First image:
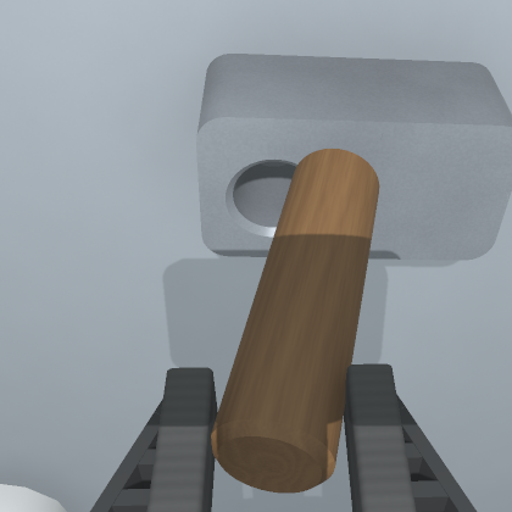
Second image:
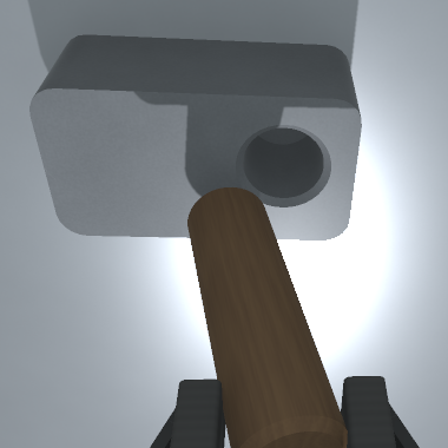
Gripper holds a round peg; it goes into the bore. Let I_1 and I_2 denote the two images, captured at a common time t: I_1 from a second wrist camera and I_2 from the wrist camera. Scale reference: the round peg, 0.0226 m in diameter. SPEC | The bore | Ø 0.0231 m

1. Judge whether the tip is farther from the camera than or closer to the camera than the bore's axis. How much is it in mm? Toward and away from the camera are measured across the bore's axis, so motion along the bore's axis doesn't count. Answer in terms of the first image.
Closer, 11 mm
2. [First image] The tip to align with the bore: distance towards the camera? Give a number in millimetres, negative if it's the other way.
-11
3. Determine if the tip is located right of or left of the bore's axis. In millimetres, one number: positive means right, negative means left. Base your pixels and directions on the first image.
17
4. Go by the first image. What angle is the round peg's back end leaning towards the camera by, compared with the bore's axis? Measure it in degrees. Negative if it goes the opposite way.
-1
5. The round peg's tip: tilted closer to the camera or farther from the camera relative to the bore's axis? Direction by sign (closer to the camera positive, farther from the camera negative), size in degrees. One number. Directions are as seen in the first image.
1
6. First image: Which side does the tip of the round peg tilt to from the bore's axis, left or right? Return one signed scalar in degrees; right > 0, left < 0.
12
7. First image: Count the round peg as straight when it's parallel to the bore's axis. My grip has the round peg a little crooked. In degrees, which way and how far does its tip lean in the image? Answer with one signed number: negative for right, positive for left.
-12°
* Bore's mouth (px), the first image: (274, 200)
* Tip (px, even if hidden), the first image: (336, 180)
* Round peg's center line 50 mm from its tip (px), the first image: (302, 324)
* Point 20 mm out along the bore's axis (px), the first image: (274, 247)
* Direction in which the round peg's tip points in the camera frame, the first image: [0.17, -0.68, 0.71]
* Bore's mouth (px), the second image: (283, 168)
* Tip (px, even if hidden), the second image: (226, 217)
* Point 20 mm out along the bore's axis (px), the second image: (284, 209)
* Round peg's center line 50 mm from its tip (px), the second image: (260, 340)
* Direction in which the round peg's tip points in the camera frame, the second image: [-0.25, -0.63, 0.73]
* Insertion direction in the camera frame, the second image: [-0.04, -0.67, 0.74]
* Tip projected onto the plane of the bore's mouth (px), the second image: (228, 202)
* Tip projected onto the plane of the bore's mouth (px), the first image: (334, 164)
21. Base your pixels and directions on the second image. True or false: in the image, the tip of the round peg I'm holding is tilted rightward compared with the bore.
False
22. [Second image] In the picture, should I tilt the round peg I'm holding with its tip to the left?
No
